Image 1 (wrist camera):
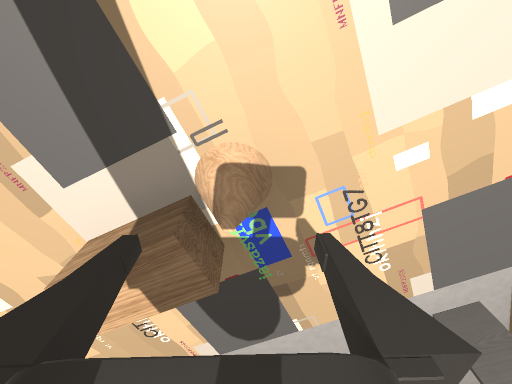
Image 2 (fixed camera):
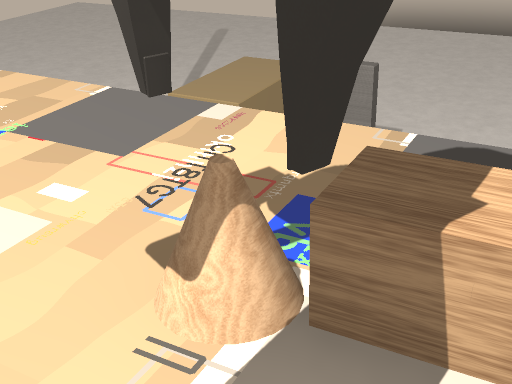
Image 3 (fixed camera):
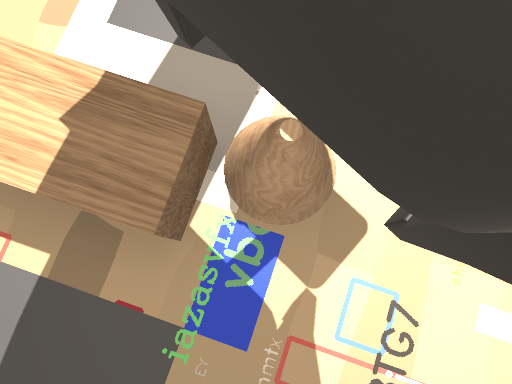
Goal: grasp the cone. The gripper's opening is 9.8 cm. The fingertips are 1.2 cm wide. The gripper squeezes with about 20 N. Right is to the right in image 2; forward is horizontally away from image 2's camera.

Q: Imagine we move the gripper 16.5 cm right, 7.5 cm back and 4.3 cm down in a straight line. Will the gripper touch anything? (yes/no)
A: yes
